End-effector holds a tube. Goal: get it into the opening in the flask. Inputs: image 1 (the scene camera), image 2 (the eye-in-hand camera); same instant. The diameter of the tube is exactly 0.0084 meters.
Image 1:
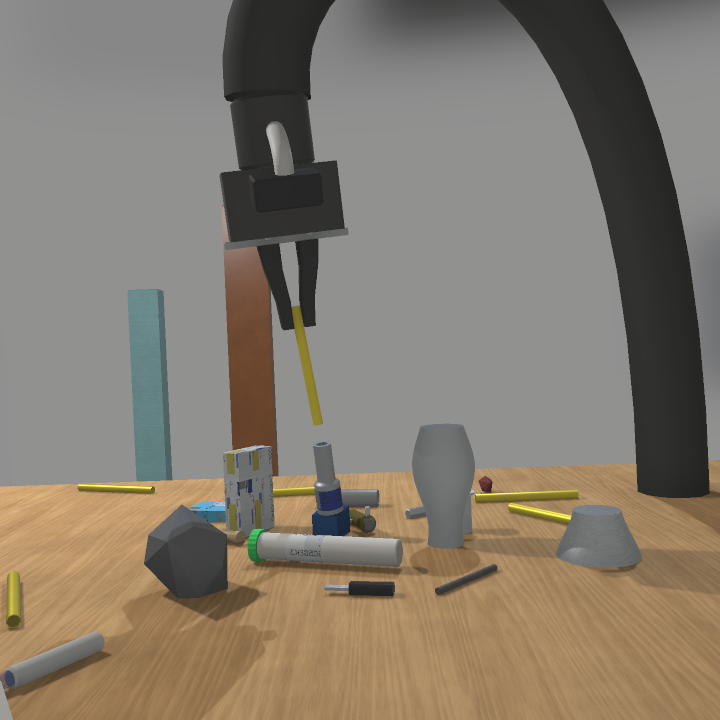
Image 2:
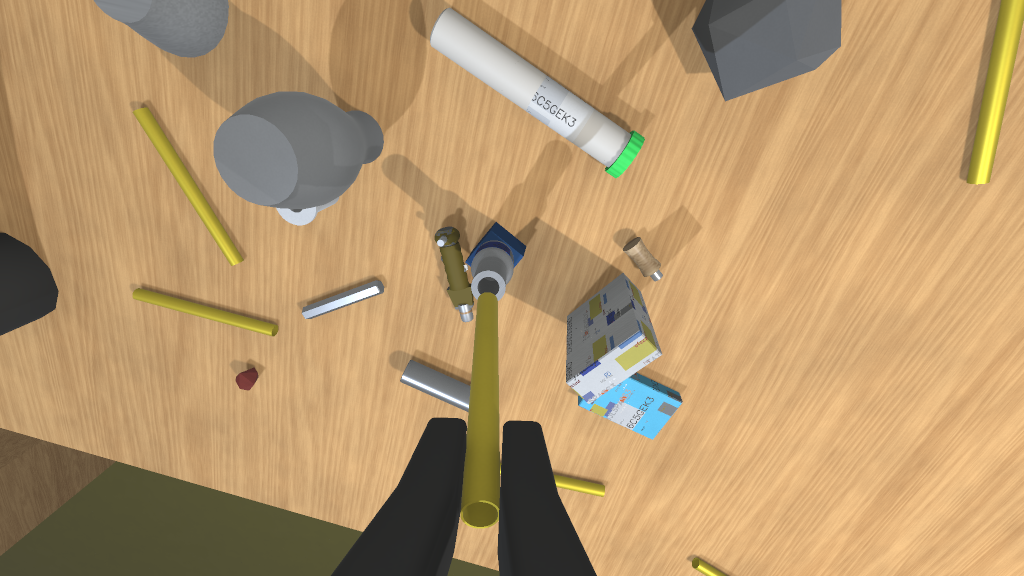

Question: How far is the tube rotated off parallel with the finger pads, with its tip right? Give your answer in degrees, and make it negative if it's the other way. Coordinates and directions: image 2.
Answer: -3

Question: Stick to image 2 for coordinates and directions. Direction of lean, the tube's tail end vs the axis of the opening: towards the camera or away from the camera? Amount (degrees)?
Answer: 8° away

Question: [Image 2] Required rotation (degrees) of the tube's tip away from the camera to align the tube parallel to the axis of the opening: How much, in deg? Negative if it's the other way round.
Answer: 8

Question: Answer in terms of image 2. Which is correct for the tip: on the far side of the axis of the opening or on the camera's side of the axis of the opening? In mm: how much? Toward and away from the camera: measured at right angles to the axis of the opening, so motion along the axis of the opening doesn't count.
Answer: 1.1 mm to the far side

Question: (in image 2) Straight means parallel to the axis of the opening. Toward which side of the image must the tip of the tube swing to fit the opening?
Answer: Right

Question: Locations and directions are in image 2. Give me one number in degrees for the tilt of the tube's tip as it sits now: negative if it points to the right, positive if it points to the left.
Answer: +4°

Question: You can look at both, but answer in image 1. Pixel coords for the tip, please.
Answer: [318, 424]

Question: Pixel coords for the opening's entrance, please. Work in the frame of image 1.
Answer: [321, 443]

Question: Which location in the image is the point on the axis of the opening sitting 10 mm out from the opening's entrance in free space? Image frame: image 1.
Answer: [320, 432]

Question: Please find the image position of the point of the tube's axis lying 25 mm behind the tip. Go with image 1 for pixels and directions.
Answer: [312, 395]

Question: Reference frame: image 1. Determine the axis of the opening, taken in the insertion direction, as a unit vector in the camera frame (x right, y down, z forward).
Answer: [0.11, 0.97, 0.19]

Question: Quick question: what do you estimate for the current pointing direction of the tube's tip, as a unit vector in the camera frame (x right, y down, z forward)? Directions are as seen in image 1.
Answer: [0.19, 0.98, 0.05]

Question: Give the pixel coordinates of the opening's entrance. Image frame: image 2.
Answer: [488, 287]

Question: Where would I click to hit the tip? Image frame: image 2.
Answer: [487, 301]

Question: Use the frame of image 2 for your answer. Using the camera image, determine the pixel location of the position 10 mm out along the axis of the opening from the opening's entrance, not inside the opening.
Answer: [487, 293]

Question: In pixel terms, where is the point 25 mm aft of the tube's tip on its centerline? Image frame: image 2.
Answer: [486, 331]

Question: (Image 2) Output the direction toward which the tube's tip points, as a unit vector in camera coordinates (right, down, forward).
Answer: [-0.03, -0.41, 0.91]

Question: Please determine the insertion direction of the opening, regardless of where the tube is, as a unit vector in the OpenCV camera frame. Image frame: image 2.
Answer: [0.01, -0.27, 0.96]

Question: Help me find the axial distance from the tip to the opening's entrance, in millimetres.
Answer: 16.9

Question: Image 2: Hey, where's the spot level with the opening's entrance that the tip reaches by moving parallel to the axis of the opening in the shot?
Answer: [489, 290]

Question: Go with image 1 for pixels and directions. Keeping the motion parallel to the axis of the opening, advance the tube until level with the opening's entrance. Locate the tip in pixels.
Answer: [320, 443]

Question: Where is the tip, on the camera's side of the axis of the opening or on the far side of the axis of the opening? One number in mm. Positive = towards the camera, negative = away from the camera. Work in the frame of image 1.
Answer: -1.2

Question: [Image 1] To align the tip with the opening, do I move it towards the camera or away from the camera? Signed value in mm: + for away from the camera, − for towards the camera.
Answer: -1.2

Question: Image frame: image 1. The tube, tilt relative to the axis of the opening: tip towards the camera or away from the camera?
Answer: towards

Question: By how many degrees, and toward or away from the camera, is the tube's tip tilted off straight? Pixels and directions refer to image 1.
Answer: 8 degrees, toward the camera.
